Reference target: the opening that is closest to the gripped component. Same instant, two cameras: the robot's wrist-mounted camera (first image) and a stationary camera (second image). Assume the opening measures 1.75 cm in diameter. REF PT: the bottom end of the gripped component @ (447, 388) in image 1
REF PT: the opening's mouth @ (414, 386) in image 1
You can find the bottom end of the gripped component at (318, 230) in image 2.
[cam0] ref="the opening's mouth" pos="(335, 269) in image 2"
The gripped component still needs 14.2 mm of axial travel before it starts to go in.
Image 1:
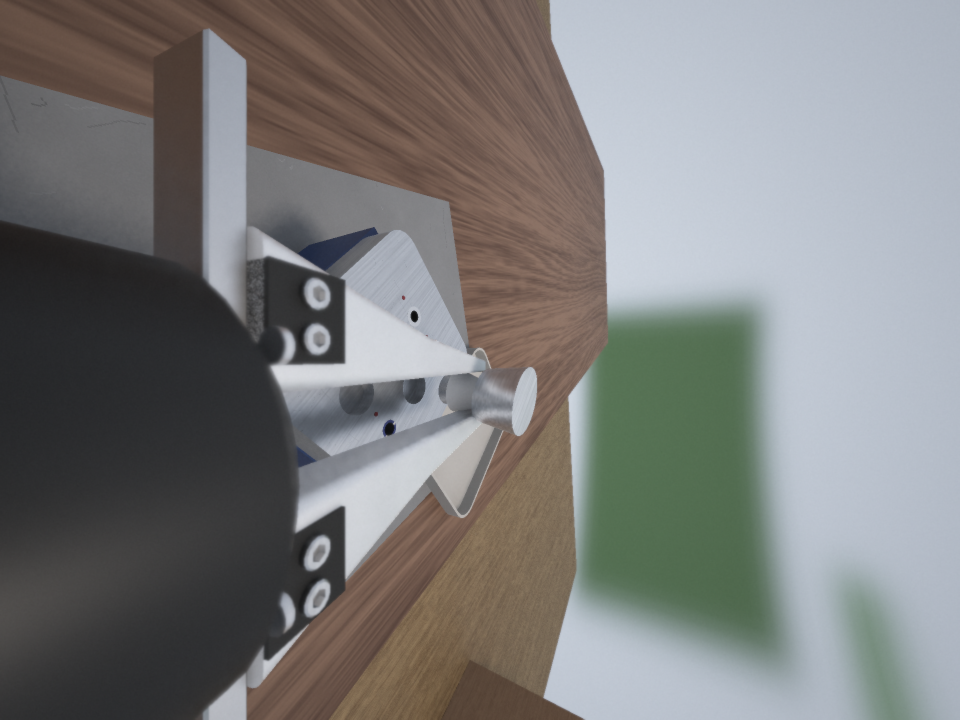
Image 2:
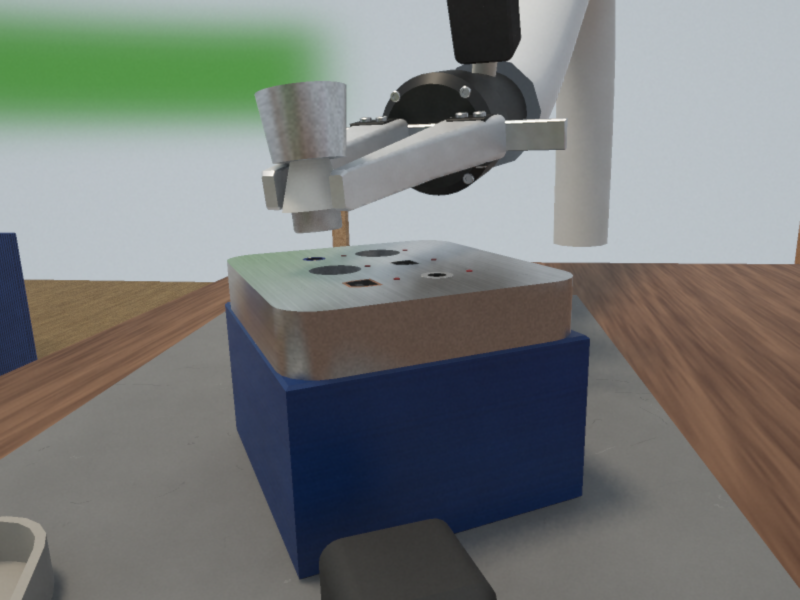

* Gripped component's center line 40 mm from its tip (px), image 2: (301, 98)
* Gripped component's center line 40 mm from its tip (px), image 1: (520, 400)

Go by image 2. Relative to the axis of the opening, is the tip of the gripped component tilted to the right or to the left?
Right

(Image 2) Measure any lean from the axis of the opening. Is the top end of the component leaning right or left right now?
Left
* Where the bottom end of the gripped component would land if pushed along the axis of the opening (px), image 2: (320, 274)
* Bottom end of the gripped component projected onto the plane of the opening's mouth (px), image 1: (424, 387)

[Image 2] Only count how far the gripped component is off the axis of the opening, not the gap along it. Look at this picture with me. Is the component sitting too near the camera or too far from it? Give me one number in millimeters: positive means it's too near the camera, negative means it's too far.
+7 mm
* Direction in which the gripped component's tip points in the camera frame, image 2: [0.10, 0.97, 0.20]
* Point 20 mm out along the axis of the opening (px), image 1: (447, 388)
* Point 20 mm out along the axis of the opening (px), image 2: (332, 209)
